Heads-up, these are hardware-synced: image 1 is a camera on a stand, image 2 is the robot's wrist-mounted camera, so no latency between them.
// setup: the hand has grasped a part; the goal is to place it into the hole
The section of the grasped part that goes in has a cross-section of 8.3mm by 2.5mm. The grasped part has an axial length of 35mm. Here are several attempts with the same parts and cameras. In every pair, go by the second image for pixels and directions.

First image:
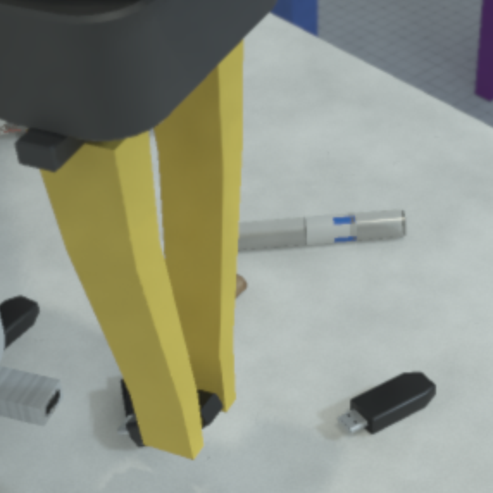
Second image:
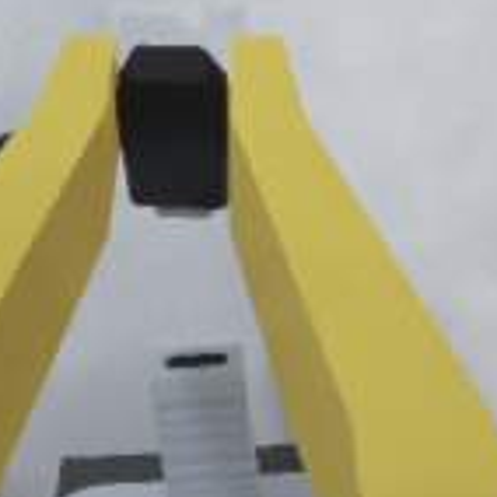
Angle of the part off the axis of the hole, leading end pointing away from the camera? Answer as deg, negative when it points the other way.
+30
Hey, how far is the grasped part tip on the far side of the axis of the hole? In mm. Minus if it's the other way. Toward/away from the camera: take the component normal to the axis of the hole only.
+1.5
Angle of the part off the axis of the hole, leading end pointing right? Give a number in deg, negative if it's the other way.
0
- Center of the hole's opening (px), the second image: (197, 360)

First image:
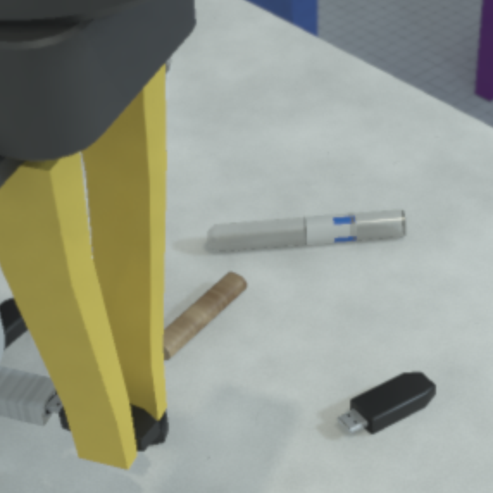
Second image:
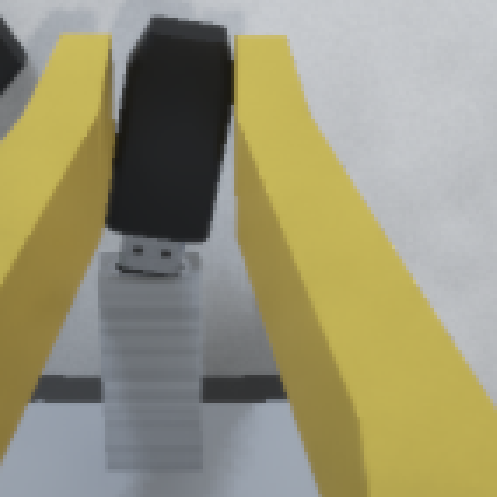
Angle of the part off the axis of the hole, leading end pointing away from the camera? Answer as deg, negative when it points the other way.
+1
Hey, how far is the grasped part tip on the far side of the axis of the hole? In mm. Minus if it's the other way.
-1.4
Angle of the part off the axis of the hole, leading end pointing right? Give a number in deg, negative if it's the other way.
-9
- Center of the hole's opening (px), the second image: (149, 266)

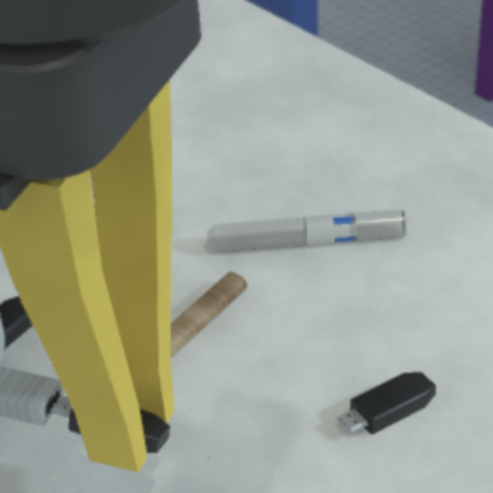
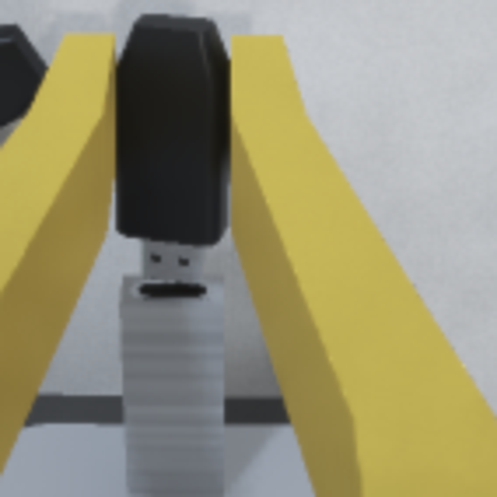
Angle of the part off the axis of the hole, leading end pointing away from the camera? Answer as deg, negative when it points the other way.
-6
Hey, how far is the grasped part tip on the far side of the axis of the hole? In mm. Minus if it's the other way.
0.0
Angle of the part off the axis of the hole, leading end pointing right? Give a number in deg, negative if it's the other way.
-1
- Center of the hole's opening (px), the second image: (172, 290)

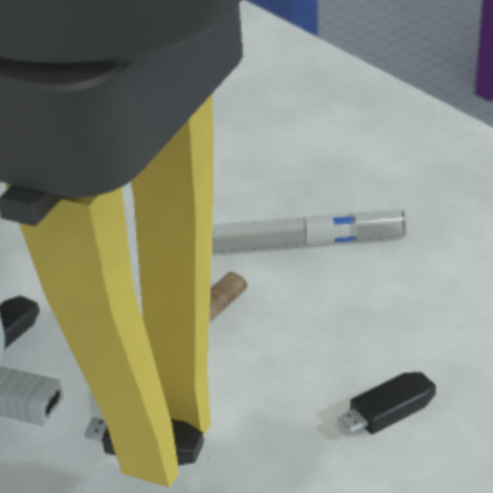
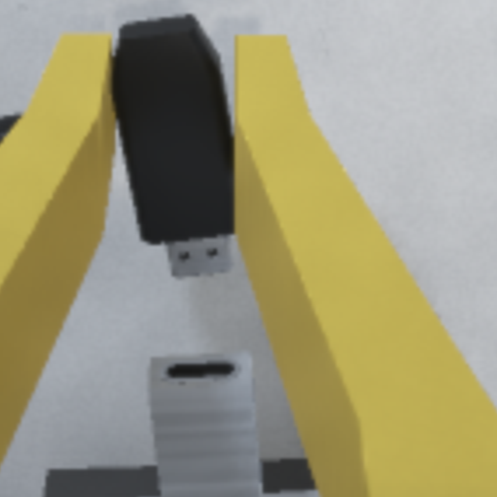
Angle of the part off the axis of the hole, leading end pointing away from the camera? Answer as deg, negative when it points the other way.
-1
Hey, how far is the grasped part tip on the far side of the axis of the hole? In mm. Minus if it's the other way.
+5.5
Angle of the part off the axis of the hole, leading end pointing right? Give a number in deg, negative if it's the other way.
+5
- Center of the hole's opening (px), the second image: (199, 370)

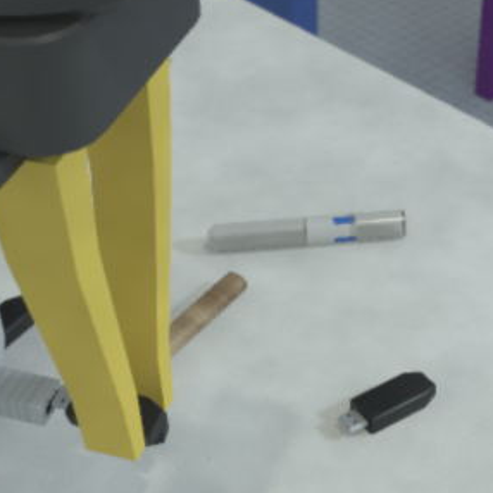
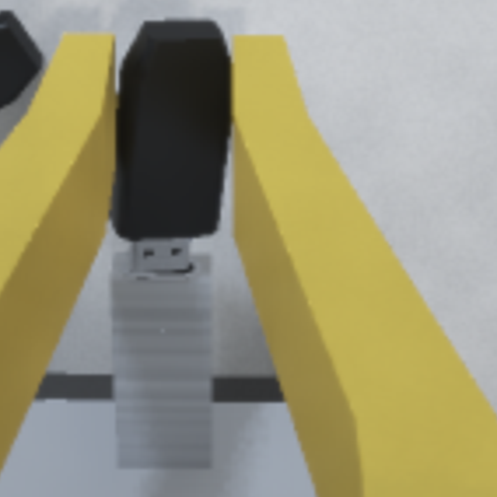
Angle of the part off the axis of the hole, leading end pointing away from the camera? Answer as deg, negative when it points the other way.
+2
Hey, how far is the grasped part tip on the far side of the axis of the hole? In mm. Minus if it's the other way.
-3.9
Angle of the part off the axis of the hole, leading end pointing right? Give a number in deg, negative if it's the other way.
-6
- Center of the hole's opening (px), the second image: (161, 267)
